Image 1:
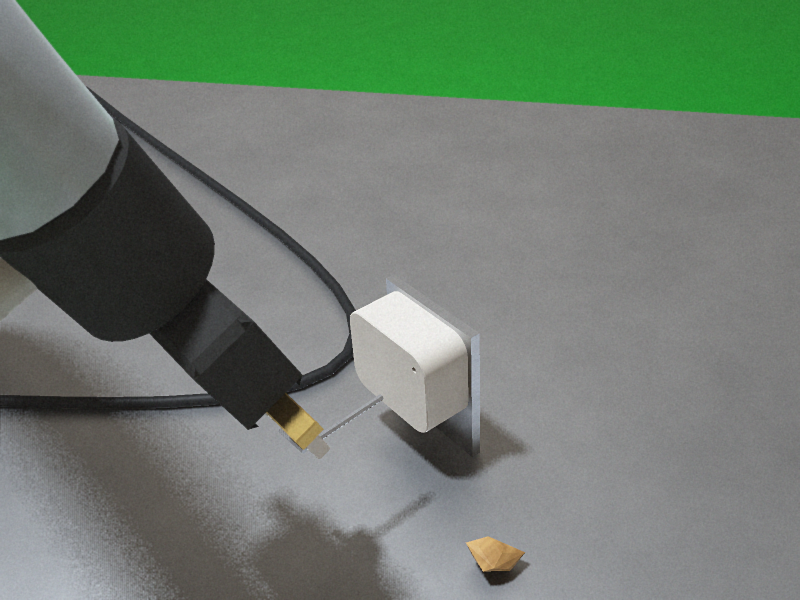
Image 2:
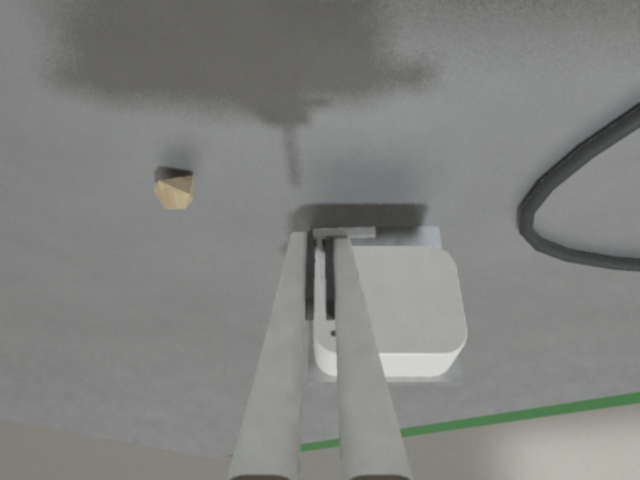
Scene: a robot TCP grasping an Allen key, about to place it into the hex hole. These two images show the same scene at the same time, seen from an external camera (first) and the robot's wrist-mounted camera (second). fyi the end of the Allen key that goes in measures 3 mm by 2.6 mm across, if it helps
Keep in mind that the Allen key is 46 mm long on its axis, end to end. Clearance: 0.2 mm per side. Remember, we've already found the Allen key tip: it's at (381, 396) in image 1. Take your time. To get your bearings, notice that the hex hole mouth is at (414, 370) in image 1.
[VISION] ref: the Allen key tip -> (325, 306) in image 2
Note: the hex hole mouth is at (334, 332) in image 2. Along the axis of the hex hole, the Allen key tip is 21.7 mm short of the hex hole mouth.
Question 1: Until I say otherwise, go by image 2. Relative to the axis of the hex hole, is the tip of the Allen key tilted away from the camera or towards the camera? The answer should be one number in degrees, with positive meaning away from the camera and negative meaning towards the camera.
-1.4

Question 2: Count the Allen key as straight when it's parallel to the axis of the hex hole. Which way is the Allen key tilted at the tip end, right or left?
Right

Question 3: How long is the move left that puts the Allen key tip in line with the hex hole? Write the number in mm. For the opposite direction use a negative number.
-4

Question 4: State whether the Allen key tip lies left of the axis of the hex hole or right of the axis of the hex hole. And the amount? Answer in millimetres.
Left, 4 mm

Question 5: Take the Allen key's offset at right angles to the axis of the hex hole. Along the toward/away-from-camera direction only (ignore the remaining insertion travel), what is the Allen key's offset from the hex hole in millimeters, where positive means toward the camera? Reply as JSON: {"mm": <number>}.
{"mm": -1}

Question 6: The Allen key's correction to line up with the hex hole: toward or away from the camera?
Toward

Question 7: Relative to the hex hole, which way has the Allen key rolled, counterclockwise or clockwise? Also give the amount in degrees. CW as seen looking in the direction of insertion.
Hard to tell from this view: probably between 8.0° clockwise and 24.0° counterclockwise. I'd look again from closer, or from another side.

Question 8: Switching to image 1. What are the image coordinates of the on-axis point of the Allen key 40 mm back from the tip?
(311, 443)

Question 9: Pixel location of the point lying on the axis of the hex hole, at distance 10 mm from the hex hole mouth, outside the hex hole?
(397, 379)

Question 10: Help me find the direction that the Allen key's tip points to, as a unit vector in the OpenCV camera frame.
[0.75, -0.45, 0.49]

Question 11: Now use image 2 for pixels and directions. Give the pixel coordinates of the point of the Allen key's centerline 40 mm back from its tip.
(319, 243)

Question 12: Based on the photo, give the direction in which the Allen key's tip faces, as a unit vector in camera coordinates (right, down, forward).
[0.05, 0.56, 0.83]

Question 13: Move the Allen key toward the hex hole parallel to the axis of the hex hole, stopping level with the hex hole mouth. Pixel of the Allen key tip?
(325, 330)

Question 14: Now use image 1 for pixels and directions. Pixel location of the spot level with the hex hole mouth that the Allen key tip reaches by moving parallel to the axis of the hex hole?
(418, 375)
